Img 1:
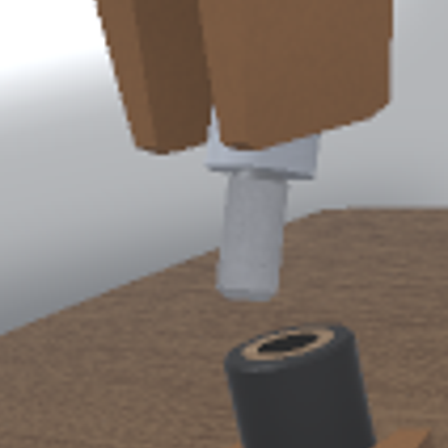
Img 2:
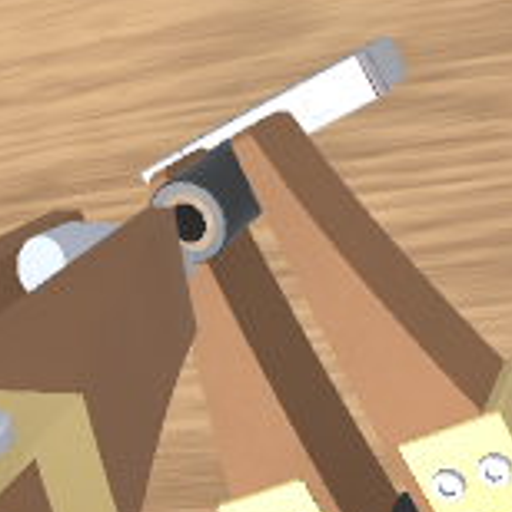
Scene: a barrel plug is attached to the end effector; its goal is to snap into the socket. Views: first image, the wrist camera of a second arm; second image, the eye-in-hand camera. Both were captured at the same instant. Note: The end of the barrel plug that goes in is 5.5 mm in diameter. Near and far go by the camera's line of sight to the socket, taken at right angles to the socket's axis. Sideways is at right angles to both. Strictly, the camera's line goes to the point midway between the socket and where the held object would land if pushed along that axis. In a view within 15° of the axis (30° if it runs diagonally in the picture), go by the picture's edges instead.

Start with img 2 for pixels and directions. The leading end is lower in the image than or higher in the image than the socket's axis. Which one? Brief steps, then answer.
Leading end at (180, 264), socket at (186, 222)
Gap along the axis ≈ 5.4 mm
Pushed straight in, it lands at (195, 250)
Its miss has a component of 26.4 px toward the bottom of the picture
Scale that way ≈ 7.2 px/mm
Offset = 26.4 / 7.2 = 3.7 mm
Answer: lower
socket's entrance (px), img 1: (288, 343)
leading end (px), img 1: (245, 299)
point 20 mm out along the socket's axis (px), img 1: (249, 123)
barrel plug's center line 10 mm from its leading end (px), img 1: (258, 184)
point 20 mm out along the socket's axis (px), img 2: (123, 278)
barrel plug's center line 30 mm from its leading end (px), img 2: (60, 266)
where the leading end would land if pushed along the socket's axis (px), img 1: (257, 359)
